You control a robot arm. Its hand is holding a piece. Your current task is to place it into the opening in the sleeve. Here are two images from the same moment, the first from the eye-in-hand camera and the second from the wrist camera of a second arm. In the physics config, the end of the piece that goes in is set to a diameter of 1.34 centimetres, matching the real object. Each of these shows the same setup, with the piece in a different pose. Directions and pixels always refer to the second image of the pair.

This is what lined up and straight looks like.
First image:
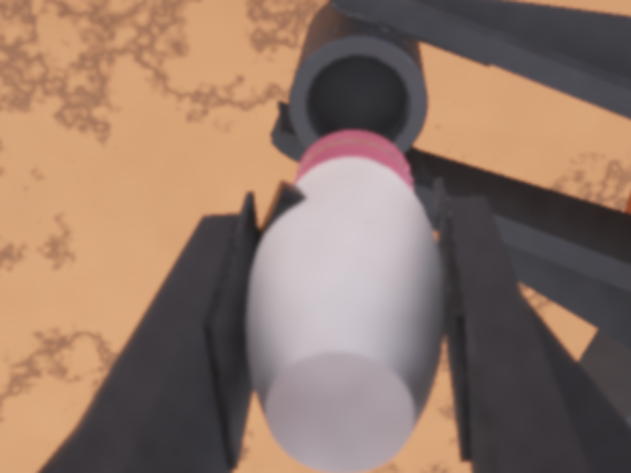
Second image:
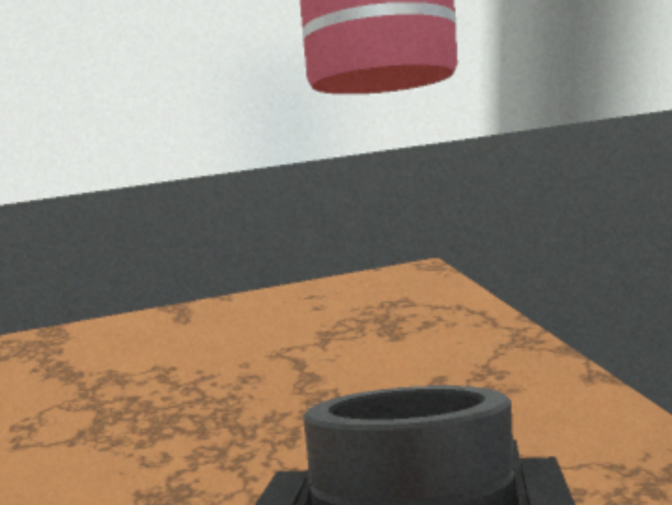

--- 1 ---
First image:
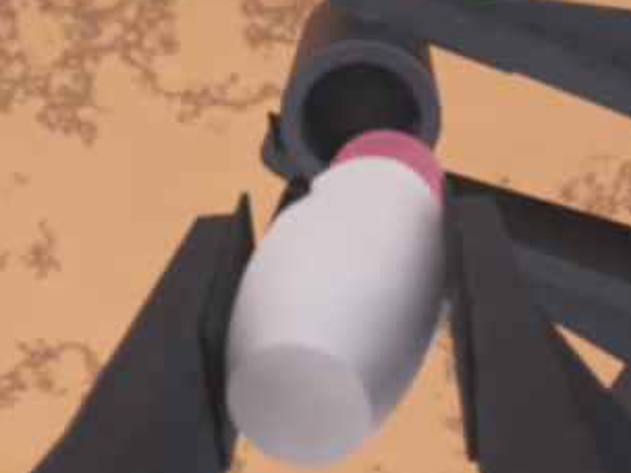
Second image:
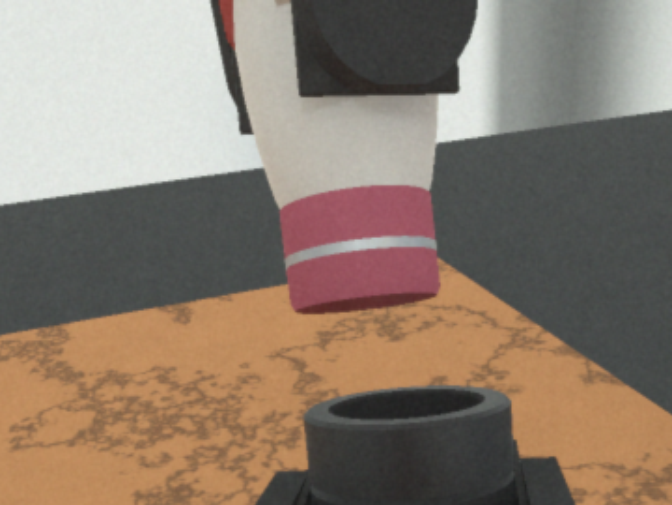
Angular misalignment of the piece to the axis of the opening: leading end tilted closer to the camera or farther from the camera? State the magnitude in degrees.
closer, 9.0°
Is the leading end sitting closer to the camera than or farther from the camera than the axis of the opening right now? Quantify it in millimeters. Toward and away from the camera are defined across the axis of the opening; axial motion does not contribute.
closer, 4 mm
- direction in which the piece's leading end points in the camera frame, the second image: [0.12, 0.99, 0.08]

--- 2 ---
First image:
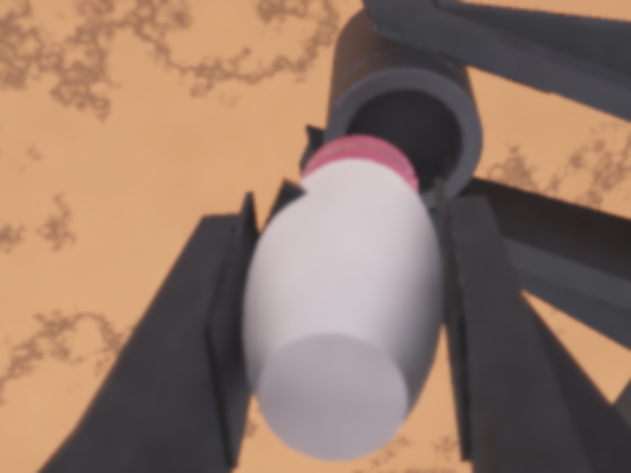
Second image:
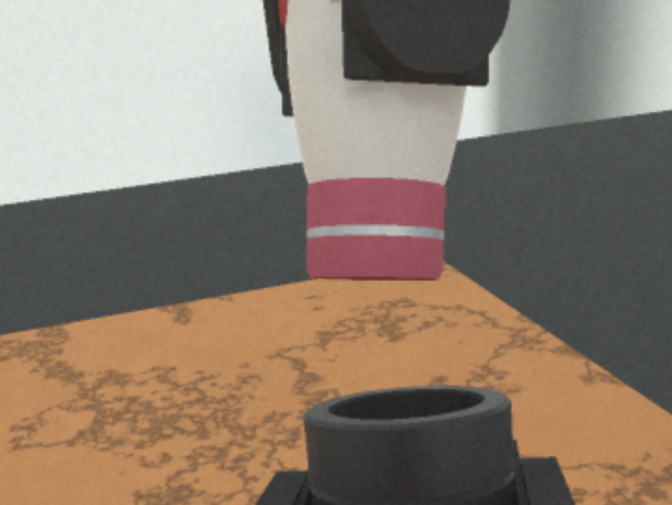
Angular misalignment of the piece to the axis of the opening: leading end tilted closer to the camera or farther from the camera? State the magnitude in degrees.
closer, 3.8°
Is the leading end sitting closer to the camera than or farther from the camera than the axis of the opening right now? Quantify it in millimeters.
farther, 5 mm
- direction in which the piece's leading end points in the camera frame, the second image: [-0.01, 0.98, 0.17]

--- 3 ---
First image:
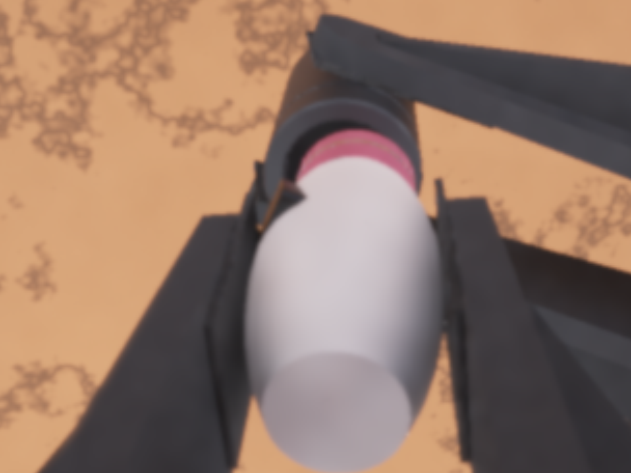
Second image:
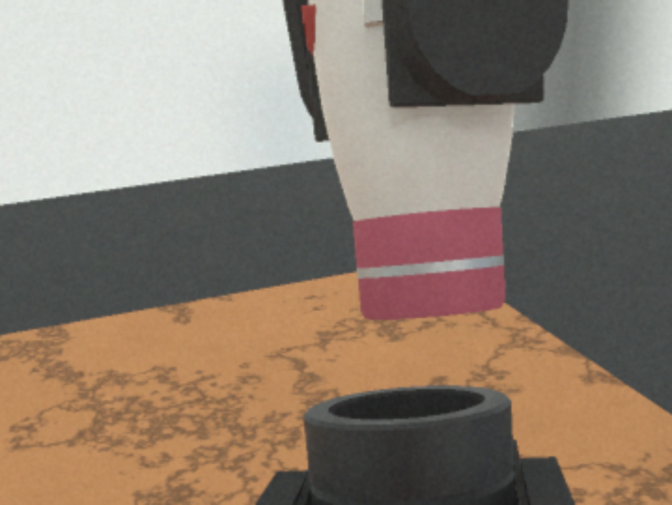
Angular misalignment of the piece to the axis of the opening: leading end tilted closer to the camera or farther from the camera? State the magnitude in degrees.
closer, 0.7°
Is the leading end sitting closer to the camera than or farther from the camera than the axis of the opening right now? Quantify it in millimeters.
closer, 1 mm
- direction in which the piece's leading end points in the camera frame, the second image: [0.09, 0.97, 0.22]

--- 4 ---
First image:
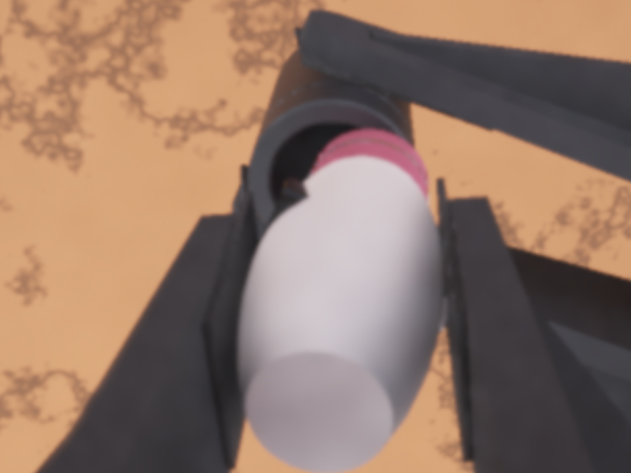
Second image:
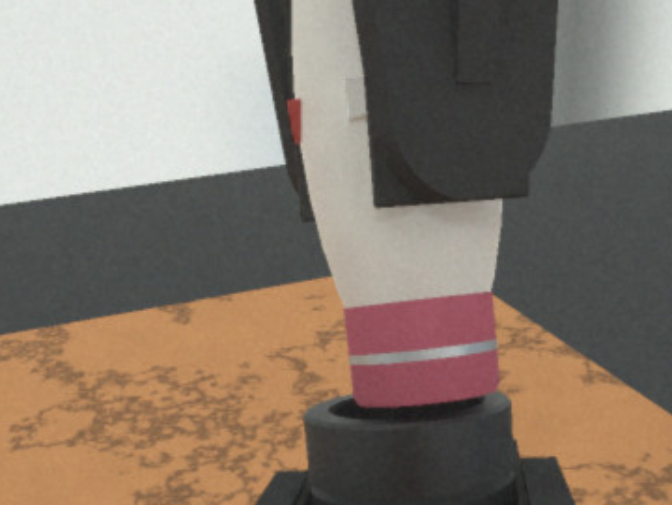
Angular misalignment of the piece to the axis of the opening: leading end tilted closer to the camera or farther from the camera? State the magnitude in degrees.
closer, 4.2°
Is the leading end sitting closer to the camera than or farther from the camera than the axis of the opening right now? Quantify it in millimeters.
closer, 4 mm
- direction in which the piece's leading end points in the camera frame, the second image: [0.11, 0.98, 0.16]

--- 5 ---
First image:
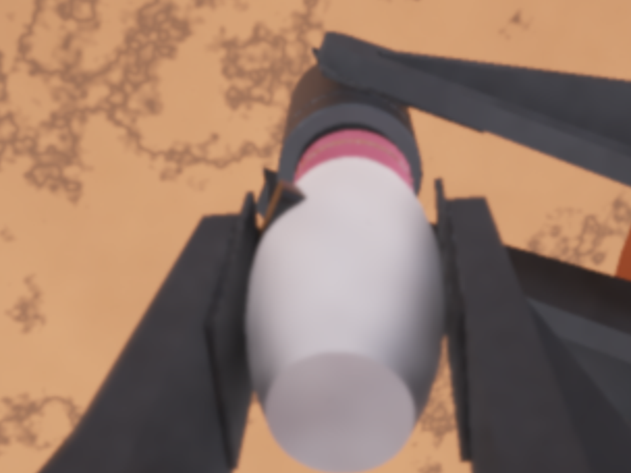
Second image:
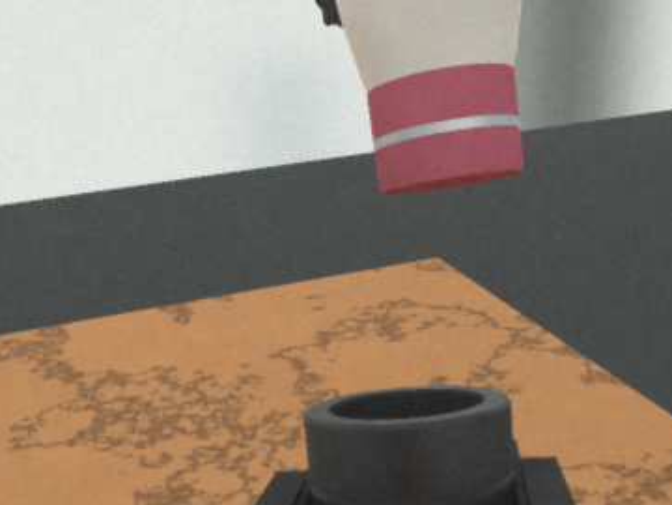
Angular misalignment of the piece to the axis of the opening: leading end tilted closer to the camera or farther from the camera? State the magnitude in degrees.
closer, 0.9°
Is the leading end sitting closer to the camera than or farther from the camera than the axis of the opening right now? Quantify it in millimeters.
farther, 2 mm
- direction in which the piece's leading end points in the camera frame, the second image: [0.15, 0.97, 0.21]
